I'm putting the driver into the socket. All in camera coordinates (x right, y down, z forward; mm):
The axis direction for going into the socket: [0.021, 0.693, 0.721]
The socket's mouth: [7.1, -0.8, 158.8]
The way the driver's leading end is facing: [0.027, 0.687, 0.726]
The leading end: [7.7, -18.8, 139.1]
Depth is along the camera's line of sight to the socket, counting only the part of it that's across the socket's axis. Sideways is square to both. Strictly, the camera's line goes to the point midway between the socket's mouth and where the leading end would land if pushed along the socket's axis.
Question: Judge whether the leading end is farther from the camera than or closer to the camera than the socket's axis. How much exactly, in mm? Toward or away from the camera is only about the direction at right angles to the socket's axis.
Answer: 0.7 mm closer
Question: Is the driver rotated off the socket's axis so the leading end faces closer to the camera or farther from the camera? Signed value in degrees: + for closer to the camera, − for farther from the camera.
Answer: 0
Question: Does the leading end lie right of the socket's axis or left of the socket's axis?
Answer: Right
